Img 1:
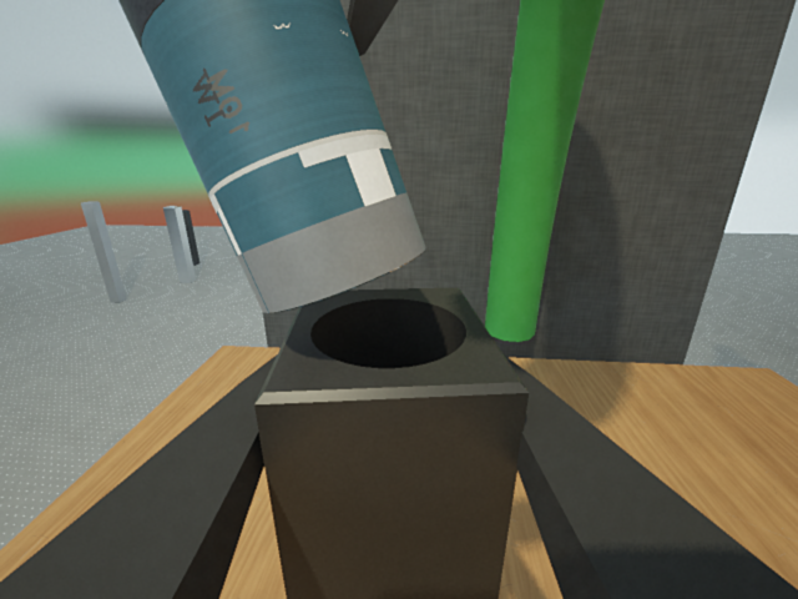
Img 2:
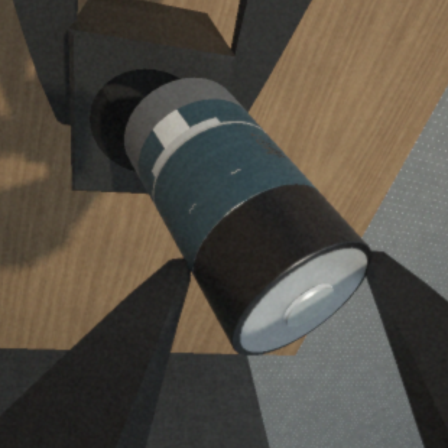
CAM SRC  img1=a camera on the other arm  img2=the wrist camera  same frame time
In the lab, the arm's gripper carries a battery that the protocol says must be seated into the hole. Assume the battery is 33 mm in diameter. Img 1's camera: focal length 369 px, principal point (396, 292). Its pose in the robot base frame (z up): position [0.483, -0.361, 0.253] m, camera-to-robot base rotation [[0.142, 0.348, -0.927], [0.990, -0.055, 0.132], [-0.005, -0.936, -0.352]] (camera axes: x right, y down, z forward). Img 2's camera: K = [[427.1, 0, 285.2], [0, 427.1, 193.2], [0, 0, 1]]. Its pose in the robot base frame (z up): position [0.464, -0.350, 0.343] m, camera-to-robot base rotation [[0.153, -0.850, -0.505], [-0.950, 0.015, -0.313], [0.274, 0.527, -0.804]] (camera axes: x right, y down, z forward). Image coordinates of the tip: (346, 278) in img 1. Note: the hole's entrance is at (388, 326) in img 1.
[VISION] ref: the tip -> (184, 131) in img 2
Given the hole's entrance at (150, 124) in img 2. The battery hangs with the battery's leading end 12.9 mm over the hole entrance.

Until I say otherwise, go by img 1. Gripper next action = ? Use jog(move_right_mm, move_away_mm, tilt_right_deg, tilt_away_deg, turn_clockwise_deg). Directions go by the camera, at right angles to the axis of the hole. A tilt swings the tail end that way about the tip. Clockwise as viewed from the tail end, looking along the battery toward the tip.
jog(8.4, 4.4, 19, -9, 0)

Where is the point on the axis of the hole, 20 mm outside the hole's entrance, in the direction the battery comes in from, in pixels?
(387, 236)

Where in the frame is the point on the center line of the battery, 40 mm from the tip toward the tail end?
(259, 62)

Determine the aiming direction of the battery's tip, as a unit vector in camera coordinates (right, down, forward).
[0.34, 0.92, 0.21]

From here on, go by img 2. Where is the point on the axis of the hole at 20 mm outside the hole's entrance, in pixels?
(152, 155)

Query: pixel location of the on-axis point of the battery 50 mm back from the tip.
(278, 262)

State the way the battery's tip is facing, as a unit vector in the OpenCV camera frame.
[-0.53, -0.64, 0.56]

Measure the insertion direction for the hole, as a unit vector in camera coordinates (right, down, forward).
[-0.27, -0.53, 0.81]

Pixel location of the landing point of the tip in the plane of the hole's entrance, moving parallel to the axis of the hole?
(181, 113)

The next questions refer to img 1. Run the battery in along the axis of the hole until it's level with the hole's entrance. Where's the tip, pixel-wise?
(349, 337)
